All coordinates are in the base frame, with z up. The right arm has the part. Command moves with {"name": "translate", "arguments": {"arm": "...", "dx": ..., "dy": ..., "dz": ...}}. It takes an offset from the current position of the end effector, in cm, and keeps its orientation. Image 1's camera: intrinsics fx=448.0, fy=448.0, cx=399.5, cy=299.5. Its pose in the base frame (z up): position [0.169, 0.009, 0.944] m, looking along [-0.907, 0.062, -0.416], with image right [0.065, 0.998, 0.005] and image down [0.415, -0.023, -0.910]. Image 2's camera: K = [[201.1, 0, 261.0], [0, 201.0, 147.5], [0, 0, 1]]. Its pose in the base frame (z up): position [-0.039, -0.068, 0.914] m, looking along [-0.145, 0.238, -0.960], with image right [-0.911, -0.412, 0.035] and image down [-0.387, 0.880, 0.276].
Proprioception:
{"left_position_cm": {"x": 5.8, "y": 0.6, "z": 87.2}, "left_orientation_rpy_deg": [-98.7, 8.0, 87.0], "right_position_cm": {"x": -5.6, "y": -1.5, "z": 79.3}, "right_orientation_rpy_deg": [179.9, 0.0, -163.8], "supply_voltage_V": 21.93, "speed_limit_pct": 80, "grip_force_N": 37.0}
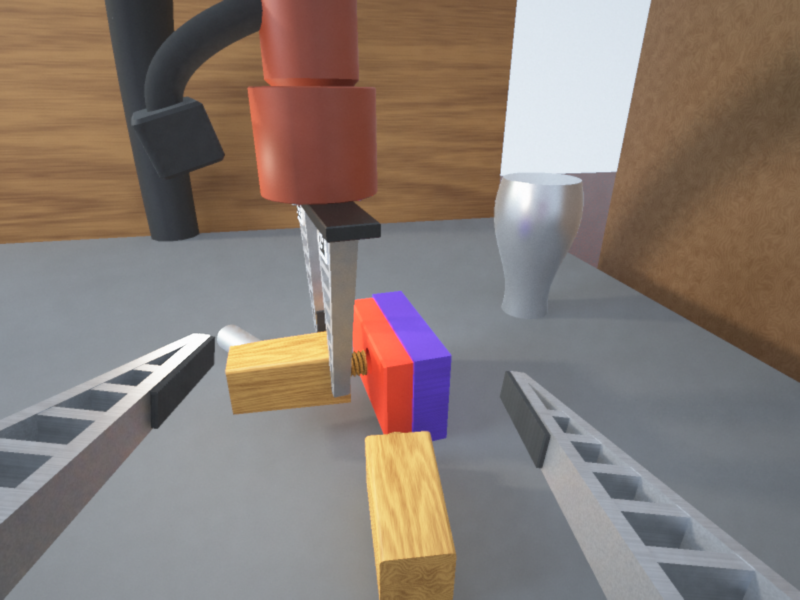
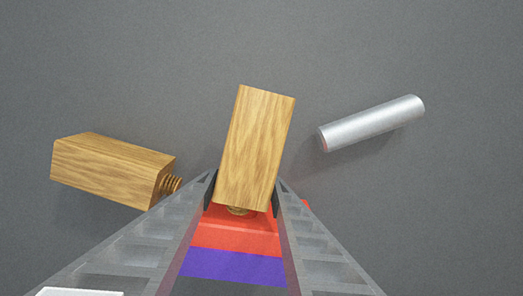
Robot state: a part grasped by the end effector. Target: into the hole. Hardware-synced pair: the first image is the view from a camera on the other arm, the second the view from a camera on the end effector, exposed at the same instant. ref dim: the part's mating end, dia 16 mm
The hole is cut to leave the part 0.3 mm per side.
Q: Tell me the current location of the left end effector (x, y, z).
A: {"x": 5.8, "y": 0.6, "z": 87.2}

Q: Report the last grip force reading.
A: 37.0 N
